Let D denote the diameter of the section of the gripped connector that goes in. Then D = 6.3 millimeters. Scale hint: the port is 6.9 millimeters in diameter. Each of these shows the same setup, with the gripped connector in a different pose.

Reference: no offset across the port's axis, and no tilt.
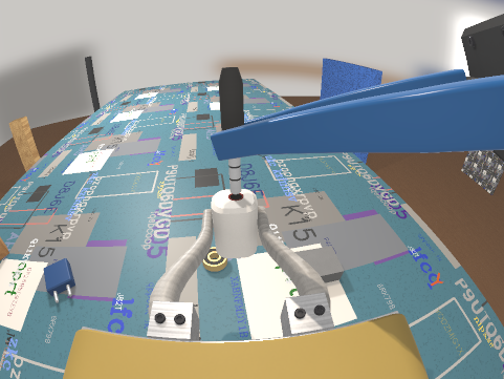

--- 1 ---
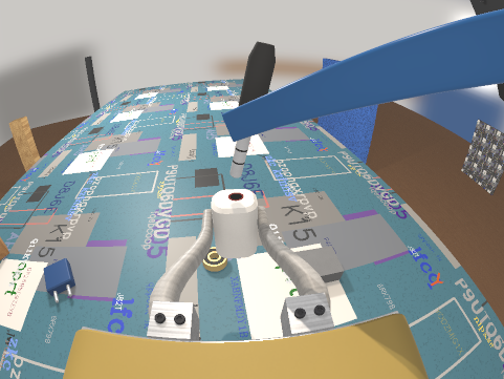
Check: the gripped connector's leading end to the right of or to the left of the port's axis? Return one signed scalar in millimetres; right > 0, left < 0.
0
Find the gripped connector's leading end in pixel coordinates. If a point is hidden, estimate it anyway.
(235, 175)
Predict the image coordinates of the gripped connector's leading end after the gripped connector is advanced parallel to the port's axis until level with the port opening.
(236, 200)

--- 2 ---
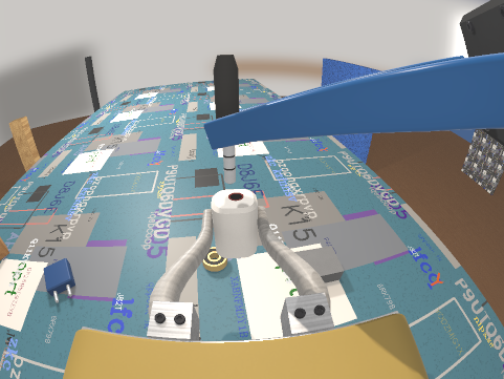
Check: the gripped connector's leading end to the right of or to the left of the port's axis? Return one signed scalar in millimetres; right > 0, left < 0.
-3
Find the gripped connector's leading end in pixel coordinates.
(230, 181)
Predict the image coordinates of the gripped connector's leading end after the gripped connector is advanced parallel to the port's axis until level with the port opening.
(231, 195)

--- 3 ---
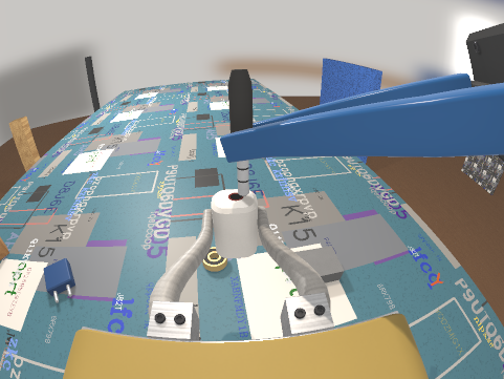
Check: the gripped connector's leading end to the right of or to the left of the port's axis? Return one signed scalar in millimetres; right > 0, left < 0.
+4
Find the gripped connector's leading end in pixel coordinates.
(243, 194)
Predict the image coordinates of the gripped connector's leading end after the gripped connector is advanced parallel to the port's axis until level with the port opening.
(243, 196)

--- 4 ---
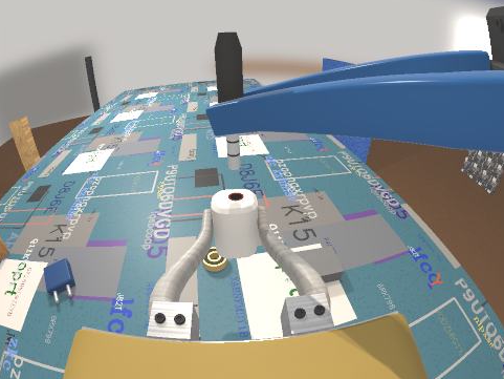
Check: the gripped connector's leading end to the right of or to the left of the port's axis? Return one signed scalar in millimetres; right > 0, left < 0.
0
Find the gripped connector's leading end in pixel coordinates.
(234, 168)
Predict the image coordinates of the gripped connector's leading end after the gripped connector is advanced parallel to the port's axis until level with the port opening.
(235, 199)

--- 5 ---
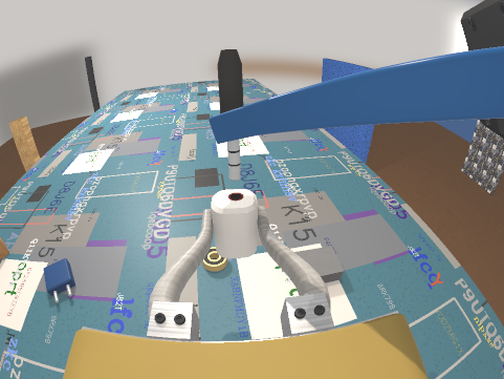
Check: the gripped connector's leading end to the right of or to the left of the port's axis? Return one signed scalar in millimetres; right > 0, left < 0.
0
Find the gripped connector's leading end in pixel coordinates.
(235, 179)
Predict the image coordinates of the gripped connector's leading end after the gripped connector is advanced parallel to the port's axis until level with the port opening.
(235, 196)

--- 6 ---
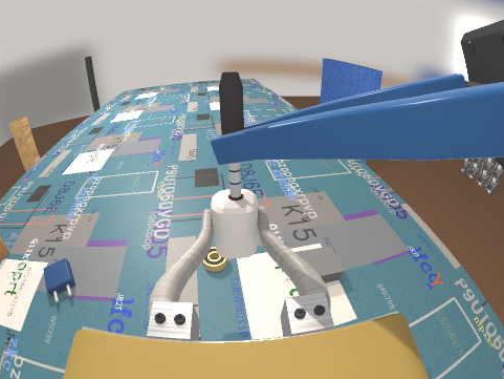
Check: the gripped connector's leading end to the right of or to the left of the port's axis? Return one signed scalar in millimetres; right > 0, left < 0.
0
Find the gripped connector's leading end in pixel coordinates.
(235, 196)
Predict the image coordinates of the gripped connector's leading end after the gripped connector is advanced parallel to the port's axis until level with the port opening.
(235, 196)

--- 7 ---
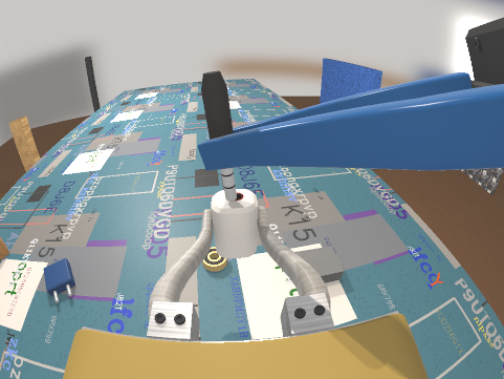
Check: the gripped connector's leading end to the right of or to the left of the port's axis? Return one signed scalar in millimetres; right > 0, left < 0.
-3
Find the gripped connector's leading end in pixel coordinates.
(231, 199)
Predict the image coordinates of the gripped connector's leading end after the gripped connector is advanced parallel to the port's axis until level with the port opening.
(231, 201)
